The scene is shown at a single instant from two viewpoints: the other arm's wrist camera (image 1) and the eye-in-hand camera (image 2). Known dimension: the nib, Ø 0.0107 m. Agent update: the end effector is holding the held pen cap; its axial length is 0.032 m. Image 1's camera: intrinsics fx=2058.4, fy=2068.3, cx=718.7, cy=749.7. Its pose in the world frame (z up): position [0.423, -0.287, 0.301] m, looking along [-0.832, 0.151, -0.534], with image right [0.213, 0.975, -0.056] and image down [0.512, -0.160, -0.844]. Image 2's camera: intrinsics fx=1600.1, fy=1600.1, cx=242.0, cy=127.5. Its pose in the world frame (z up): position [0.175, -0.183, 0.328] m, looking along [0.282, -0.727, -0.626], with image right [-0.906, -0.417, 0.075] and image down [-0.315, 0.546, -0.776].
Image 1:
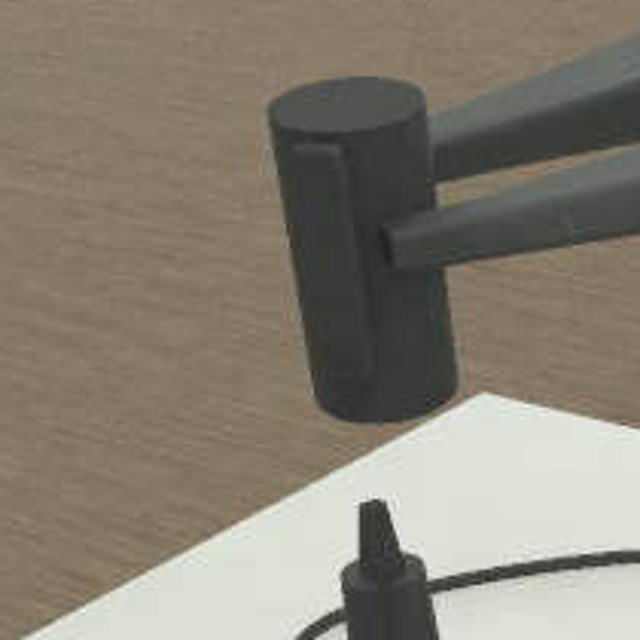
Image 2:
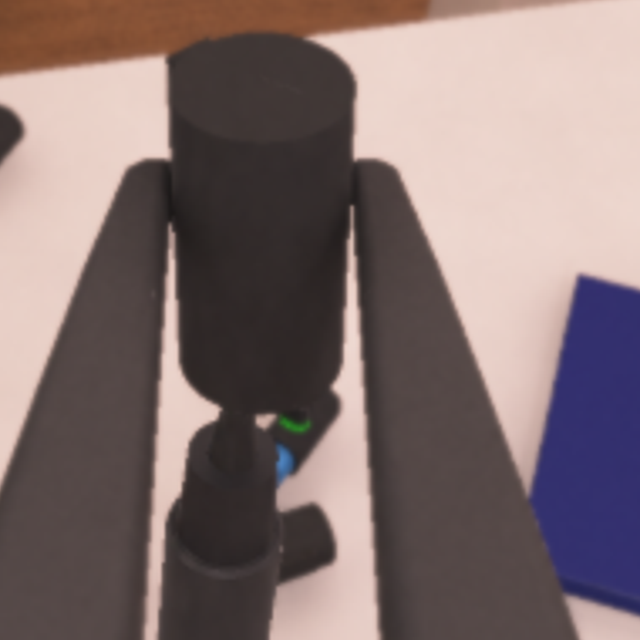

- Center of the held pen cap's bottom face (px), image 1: (387, 391)
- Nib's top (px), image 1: (372, 505)
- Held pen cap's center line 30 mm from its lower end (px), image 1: (348, 119)
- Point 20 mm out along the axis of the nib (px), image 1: (344, 332)
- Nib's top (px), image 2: (238, 402)
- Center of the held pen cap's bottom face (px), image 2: (260, 355)
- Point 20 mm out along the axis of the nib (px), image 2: (254, 259)
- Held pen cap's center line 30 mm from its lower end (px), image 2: (262, 100)
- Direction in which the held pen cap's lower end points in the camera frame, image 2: [0.00, 0.80, 0.61]
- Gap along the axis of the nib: 11.8 mm
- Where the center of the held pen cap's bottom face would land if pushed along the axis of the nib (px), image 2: (251, 437)
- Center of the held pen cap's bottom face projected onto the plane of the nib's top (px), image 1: (402, 490)
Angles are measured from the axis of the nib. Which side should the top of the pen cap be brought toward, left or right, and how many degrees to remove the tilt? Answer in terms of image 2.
Right, 5°
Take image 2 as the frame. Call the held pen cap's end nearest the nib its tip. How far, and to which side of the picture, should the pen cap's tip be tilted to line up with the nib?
5° to the left
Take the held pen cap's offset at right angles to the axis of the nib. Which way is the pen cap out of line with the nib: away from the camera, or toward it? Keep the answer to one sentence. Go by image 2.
It is out of line toward the camera.
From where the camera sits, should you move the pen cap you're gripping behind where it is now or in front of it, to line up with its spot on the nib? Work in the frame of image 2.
Behind
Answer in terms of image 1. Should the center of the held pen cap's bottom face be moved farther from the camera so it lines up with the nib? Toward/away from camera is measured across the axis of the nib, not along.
No
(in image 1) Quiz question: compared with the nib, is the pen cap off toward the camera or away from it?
Away from it
